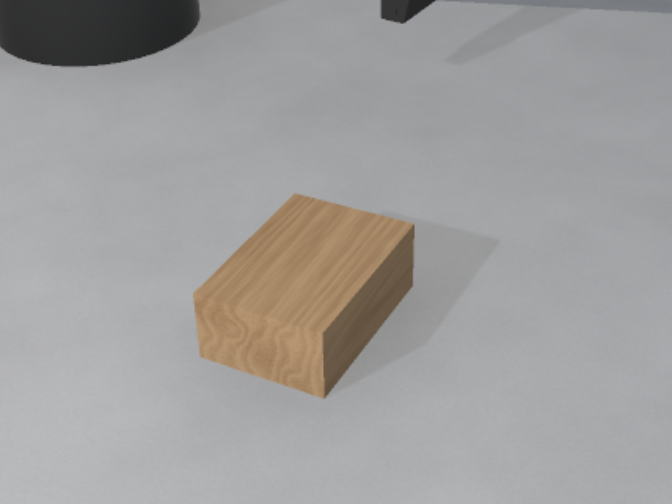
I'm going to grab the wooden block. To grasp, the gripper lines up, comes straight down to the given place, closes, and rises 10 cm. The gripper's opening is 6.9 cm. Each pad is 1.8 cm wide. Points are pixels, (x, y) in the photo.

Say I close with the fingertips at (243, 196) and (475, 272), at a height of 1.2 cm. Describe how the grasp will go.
It's held firmly, and lifts cleanly.
